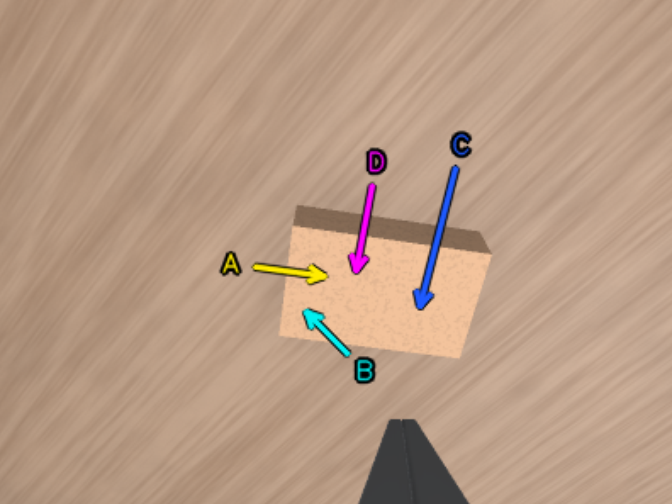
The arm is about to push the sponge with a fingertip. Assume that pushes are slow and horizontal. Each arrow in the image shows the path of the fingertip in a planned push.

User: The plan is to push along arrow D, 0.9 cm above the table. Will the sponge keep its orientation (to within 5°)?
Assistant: No

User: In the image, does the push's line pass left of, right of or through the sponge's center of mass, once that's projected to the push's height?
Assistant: Left of it

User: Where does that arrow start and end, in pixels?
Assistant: From (372, 185) to (356, 270)
